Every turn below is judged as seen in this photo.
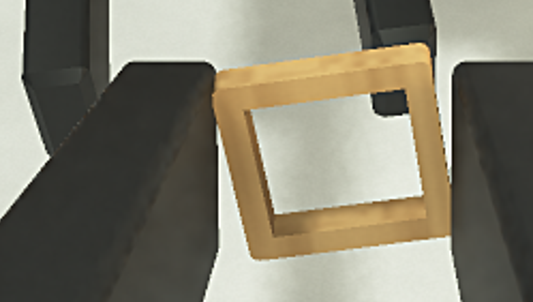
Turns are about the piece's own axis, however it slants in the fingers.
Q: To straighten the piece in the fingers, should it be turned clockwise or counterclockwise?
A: clockwise
